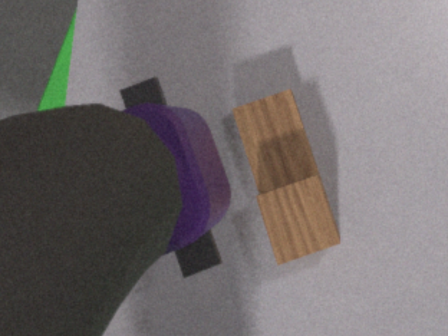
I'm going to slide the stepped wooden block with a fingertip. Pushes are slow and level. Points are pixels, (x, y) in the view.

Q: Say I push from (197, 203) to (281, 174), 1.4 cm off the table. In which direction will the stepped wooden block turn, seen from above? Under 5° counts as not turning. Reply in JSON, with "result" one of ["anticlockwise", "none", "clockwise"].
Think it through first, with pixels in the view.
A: In the view, it goes mostly right.
The center of mass is at (289, 185).
The push's line passes above the center of mass.
Pushing right, above the center of mass, turns it clockwise.
Answer: {"result": "clockwise"}
